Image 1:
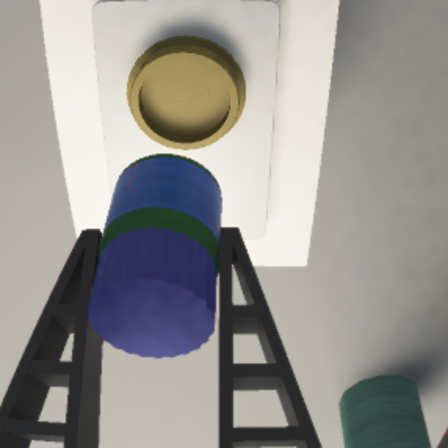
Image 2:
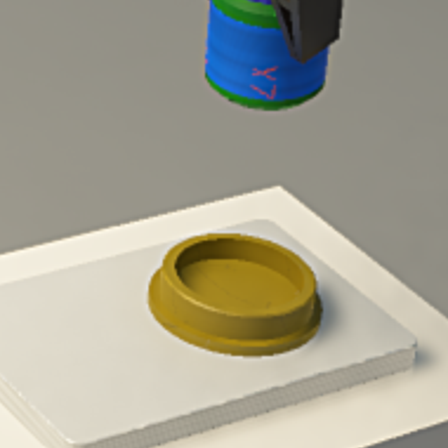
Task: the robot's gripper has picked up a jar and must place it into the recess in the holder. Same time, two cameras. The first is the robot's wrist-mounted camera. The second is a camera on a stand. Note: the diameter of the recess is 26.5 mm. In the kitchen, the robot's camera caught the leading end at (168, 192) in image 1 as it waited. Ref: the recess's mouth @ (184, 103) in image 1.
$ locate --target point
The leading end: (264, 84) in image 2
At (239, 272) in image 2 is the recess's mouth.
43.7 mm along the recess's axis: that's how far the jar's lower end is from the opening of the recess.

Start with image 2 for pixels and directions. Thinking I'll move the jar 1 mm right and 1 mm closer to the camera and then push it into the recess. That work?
No. That move goes the wrong way. Swing the jar's rear end 3° right and 3° farther from the camera, pivoting on its leading end. Move the jar 1 mm right and 1 mm farther from the camera. Then push it straight in.
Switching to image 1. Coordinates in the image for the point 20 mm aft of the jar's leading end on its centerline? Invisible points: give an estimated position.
(159, 257)
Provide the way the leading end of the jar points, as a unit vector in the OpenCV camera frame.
[-0.02, -0.71, 0.70]
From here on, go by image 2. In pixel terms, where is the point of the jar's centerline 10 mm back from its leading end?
(268, 39)
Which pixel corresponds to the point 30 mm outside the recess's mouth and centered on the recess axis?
(260, 143)
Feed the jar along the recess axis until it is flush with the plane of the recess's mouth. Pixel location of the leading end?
(233, 275)
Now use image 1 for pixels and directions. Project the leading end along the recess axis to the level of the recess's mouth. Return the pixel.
(185, 108)
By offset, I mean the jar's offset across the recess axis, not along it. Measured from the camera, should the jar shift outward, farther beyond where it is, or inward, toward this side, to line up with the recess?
Inward
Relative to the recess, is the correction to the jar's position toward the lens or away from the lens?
Toward the lens
